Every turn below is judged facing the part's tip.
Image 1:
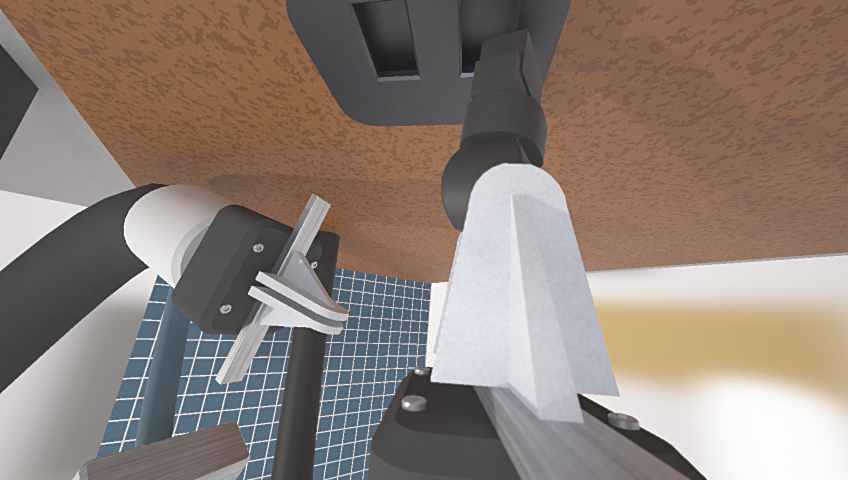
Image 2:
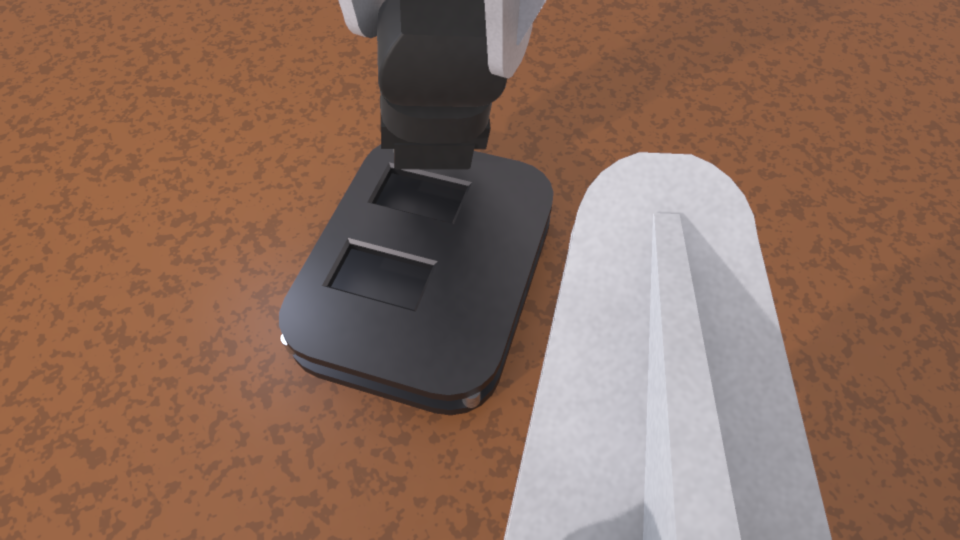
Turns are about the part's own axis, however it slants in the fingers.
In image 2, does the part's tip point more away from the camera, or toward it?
Away

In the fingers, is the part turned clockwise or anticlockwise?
Clockwise

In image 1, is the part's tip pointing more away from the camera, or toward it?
Away
